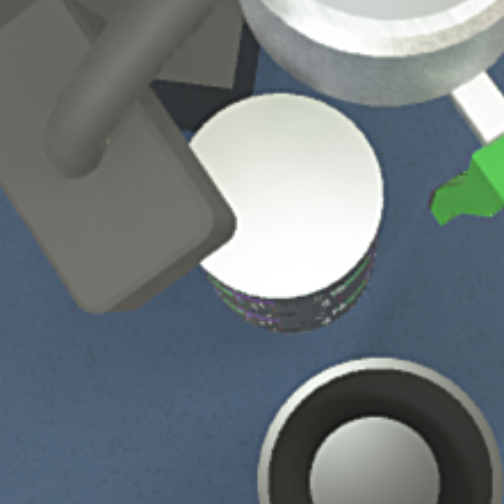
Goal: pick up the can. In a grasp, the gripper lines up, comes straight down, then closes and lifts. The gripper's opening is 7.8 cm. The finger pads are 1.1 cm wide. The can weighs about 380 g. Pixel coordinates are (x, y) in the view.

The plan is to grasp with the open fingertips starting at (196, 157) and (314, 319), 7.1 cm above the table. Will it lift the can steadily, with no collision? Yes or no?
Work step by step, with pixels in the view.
Way in: clear.
The fingers overlap it by 3.9 cm from their tips.
Width at the pads: 7.1 cm
Once gripped, the pads press on it about 15° from head-on.
Weight: about 380 g
Center of mass: (285, 224), 1.4 cm horizontally from the middle of where it's gripped
The pads can hold that.
Answer: Yes
